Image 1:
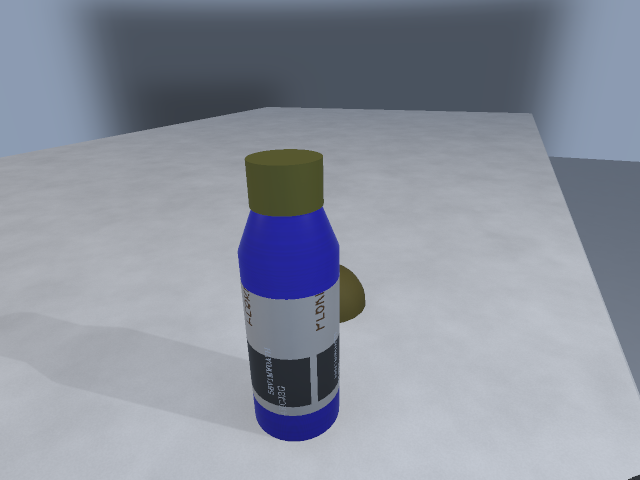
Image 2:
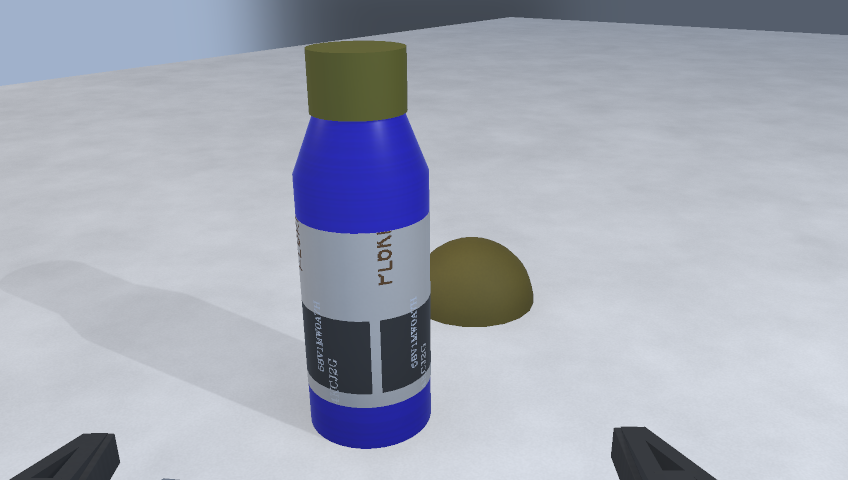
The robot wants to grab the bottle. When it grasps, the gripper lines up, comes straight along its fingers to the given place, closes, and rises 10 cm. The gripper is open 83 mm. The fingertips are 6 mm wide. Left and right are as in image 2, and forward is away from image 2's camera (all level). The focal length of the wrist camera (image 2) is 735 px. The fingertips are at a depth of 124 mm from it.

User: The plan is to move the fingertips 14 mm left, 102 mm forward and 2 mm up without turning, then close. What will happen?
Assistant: It's held firmly, and lifts cleanly.

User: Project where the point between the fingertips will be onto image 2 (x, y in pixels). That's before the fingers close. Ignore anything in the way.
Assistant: [344, 222]

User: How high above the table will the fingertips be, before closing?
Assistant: 68 mm
